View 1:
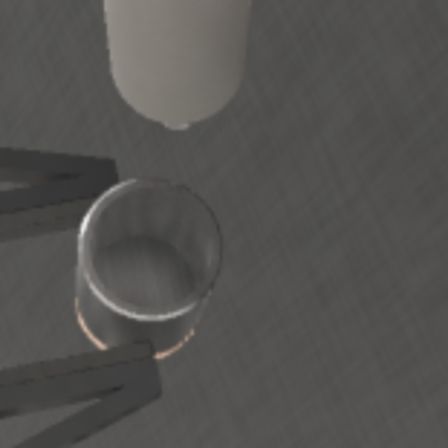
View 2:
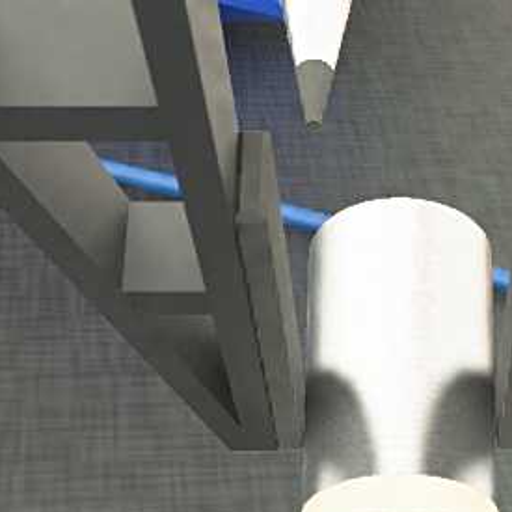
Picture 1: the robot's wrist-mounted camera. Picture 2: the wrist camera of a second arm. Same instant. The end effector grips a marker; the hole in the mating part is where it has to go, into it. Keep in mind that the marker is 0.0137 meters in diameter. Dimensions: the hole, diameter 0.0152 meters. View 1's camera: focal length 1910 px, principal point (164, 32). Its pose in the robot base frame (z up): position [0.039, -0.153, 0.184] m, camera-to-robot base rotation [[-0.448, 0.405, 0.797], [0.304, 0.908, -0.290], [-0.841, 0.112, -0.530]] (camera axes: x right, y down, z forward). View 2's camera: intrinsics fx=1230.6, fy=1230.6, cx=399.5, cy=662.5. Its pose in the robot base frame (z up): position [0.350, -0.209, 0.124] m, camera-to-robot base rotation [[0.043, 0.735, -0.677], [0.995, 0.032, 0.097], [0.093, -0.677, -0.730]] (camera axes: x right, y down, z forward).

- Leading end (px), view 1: (177, 127)
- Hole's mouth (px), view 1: (151, 247)
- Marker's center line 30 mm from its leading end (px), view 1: (177, 49)
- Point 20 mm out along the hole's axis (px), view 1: (160, 209)
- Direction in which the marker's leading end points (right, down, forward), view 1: [0.01, 0.31, 0.95]
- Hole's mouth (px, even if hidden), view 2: (399, 256)
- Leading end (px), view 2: (313, 124)
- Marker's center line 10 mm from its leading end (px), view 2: (314, 45)
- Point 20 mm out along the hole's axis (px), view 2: (399, 92)
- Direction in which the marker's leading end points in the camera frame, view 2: [0.00, 0.97, -0.25]
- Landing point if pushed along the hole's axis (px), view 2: (309, 280)
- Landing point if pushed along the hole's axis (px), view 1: (167, 170)
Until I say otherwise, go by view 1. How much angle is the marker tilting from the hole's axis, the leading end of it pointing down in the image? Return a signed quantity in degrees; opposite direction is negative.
-0.6
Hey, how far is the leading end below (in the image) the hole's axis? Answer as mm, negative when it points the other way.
-9.8
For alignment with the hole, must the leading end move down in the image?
Yes
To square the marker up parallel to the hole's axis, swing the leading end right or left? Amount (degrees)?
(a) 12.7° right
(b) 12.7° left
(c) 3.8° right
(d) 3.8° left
d
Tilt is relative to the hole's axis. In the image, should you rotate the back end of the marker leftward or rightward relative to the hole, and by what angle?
Rightward, 3.8°
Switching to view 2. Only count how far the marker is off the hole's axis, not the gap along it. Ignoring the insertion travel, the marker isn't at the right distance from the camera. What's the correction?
Bring it closer to the camera.
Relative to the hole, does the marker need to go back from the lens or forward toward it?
Forward toward the lens, 4.4 mm.
